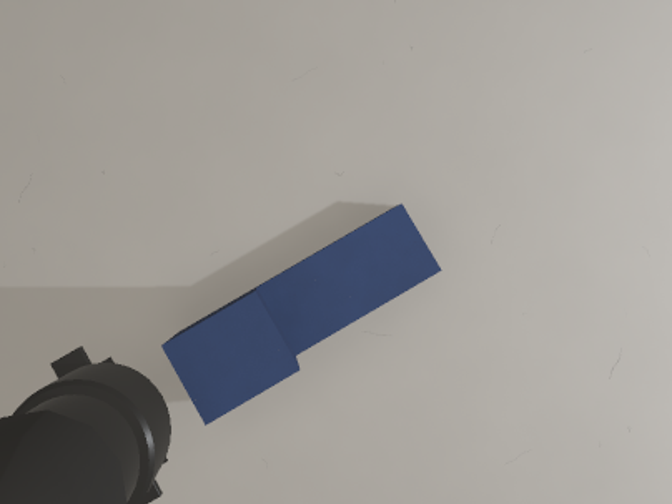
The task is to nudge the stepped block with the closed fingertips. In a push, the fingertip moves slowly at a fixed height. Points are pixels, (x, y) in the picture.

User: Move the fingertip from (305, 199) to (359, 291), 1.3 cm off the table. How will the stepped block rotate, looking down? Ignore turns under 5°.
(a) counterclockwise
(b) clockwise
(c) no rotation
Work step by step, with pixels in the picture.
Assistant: In the picture, it goes mostly down.
The center of mass is at (271, 326).
The push's line passes right of the center of mass.
Pushing down, right of the center of mass, turns it clockwise.
Answer: b
